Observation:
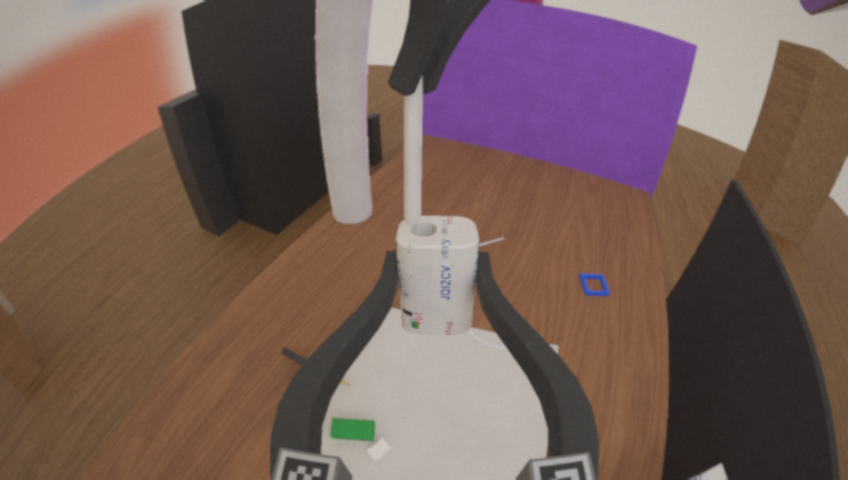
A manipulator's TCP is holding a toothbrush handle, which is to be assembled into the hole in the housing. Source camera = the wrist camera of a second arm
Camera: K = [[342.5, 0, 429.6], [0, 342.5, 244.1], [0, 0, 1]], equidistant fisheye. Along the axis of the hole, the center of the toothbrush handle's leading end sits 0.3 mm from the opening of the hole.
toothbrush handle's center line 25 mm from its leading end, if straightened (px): [411, 167]
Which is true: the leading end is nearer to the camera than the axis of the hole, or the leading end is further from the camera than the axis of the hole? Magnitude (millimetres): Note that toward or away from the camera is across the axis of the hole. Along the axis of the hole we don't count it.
further, 5.5 mm
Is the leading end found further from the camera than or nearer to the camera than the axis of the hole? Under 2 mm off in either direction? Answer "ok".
further
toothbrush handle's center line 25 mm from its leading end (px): [412, 167]
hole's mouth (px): [424, 229]
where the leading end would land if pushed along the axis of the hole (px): [412, 223]
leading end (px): [412, 223]
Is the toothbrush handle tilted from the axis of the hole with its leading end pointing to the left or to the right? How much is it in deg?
left, 1 degree
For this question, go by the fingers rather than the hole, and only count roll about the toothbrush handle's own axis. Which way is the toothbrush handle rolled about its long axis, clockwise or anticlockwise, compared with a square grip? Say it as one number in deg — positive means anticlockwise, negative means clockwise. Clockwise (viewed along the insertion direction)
8
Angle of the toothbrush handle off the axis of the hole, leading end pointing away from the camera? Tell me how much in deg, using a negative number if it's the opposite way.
-2
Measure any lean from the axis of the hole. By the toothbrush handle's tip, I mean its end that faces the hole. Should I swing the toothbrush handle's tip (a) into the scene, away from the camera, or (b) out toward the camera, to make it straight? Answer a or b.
a
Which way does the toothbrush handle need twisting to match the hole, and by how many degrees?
Counterclockwise, 23°
